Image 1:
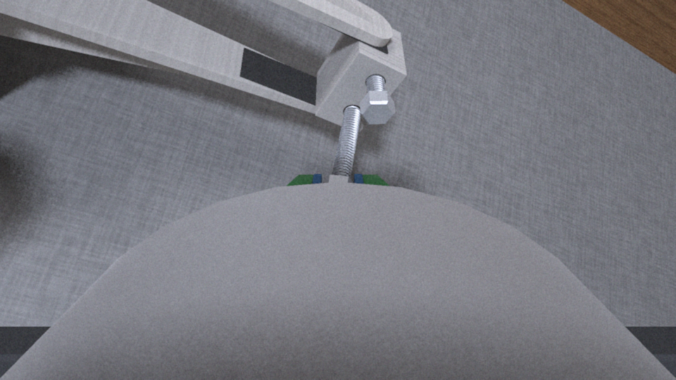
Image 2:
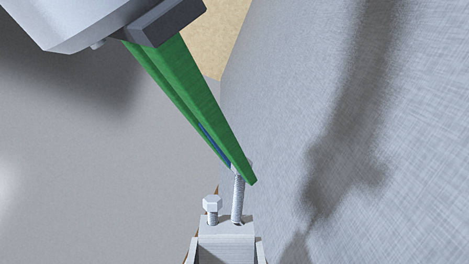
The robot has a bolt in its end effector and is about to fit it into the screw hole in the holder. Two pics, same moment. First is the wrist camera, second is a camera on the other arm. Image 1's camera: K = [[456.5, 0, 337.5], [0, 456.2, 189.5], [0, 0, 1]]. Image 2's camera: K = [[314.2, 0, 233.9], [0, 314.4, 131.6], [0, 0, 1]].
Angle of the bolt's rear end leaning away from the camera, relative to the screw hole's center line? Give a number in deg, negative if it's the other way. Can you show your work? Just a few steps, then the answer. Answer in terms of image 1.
Tip at (353, 112)
30 mm back along its center line: (340, 178)
If it were straight, that would be at (355, 179)
The difference has a component of 0.6 px towards the camera
At about 2.12 px/mm, that's 0.6 / 2.12 = 0.3 mm
Its rear end leans asin(0.3 / 30) = 1° that way, so its tip points away from the camera
=> -1

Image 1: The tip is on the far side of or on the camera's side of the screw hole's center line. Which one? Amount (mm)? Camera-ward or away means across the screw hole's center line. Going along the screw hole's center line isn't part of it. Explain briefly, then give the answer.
Image 1: tip at (353, 112), screw hole at (352, 112)
Image 2: tip at (236, 219), screw hole at (239, 222)
Let g be the gap along the axis, d the offset away from image 1's camera, and s the offset to the right in image 1
s ≈ 0.2 mm
In image 1 it looks 0.0 mm out along the axis: 0.67 g + 0.74 d = 0.0
In image 2 it looks -1.9 mm across the axis (right is positive): 0.83 d - 0.56 s = -1.9
Solving: g = 2.4 mm, d = -2.2 mm
=> camera's side, 2.2 mm

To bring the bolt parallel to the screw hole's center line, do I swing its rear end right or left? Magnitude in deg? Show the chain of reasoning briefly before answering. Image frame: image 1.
Tip at (353, 112)
30 mm back along its center line: (340, 178)
If it were straight, that would be at (355, 179)
The difference has a component of 14.3 px left
At about 3.32 px/mm, that's 14.3 / 3.32 = 4.3 mm
Its rear end leans asin(4.3 / 30) = 8° that way, so its tip points right
=> right, 8°
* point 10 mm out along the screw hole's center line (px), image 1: (353, 132)
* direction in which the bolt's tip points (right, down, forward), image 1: [0.14, -0.77, 0.62]
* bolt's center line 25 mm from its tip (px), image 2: (239, 182)
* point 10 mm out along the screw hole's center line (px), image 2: (239, 206)
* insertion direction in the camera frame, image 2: [-0.01, 0.94, 0.33]
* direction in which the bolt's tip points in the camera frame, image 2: [-0.08, 0.89, 0.44]
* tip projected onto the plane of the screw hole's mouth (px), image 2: (236, 223)
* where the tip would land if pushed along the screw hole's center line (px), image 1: (352, 107)

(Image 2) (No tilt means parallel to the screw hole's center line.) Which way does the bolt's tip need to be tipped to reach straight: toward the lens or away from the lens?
Toward the lens, by 7°.

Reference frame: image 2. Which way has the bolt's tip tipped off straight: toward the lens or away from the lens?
Away from the lens, by 7°.

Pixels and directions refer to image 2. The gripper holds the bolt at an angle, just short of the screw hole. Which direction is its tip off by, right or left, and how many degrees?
Left, 4 degrees

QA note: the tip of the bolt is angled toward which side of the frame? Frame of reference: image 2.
Left

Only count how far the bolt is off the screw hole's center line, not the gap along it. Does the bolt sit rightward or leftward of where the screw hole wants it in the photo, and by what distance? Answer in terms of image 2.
Leftward, 1.9 mm
